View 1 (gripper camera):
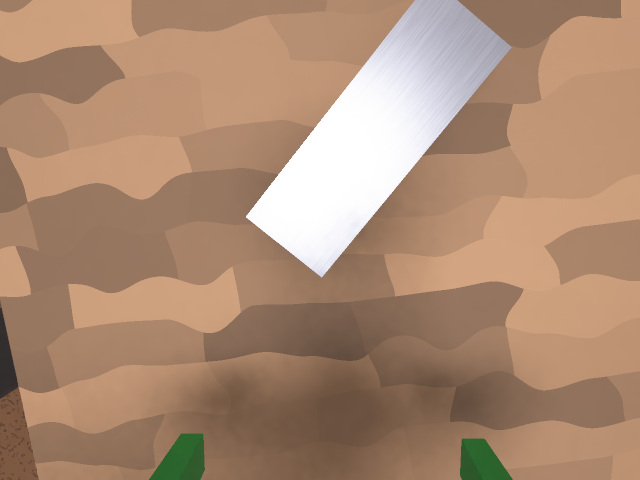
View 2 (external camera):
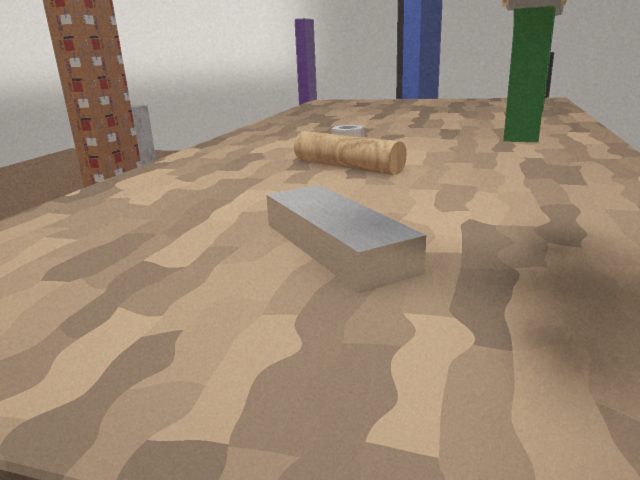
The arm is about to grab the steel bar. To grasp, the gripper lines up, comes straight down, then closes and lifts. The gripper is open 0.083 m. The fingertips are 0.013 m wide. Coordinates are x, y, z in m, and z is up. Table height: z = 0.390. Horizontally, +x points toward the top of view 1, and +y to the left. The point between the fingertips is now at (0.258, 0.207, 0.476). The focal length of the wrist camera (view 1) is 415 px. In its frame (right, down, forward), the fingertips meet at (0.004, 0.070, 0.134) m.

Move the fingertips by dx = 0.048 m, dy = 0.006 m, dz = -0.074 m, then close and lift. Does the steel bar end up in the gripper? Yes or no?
No

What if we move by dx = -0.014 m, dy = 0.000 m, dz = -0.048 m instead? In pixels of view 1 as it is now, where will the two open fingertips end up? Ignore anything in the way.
(238, 415) and (426, 418)

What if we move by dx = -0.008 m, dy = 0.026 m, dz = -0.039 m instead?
(173, 411) and (368, 414)

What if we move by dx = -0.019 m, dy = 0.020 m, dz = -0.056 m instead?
(200, 413) and (378, 416)

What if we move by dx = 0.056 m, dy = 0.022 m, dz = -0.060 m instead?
(193, 253) and (376, 254)

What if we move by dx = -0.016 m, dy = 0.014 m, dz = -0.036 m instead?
(198, 432) and (397, 435)
